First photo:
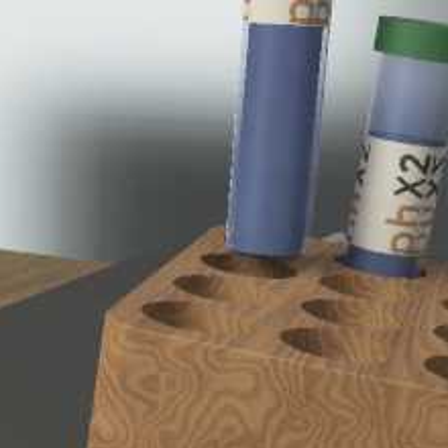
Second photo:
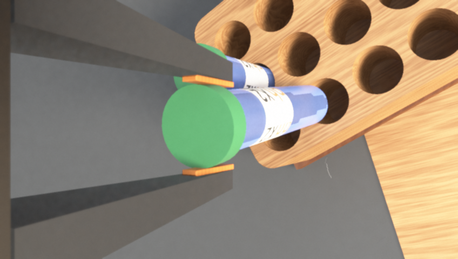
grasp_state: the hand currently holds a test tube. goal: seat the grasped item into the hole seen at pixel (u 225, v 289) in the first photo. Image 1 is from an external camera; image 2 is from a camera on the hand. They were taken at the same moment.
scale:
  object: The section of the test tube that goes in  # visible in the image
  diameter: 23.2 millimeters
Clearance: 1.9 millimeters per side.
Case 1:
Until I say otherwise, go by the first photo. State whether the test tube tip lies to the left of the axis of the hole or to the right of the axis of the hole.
Right
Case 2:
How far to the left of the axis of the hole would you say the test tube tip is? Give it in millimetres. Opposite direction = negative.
-9.2
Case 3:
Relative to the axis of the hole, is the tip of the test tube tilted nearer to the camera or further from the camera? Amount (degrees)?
Nearer, 3°
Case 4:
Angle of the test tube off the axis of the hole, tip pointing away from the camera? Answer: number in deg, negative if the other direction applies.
-3
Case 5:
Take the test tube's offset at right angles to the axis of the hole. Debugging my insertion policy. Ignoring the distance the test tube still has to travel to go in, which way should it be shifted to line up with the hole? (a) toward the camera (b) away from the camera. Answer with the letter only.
a
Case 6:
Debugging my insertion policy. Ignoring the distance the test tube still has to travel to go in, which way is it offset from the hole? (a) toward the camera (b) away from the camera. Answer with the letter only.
b
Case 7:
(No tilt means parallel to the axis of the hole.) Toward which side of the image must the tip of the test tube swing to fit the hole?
Left
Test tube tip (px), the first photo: (266, 252)
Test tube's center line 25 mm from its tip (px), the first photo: (274, 161)
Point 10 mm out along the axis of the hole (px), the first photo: (231, 250)
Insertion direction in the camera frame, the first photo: [-0.13, 0.92, 0.36]
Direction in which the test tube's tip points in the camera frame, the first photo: [-0.05, 0.95, 0.30]
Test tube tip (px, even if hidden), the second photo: (308, 104)
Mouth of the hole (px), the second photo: (377, 69)
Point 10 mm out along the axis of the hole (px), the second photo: (374, 67)
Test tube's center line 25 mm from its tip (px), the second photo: (294, 107)
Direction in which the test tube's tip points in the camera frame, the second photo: [0.46, -0.10, 0.88]
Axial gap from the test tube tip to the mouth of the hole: 2.5 mm
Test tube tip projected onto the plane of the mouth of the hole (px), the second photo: (309, 105)
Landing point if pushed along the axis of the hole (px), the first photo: (265, 261)
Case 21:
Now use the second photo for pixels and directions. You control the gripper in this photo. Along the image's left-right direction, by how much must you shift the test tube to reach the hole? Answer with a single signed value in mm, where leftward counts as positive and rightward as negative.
-38.2 mm
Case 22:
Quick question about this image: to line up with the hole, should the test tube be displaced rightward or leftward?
It should be displaced rightward.
